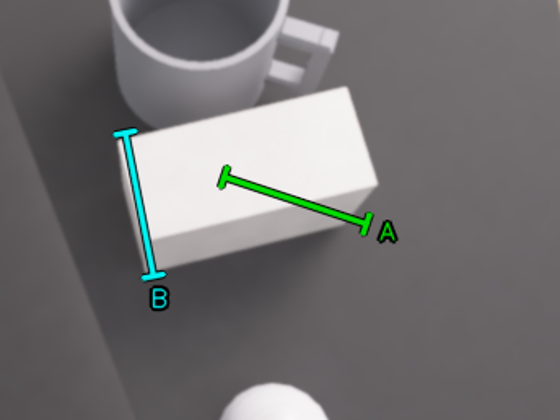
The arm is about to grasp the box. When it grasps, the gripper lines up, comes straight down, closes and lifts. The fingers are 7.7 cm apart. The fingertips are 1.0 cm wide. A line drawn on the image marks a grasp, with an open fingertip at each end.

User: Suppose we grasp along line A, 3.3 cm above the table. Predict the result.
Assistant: A finger hits the box on the way in.
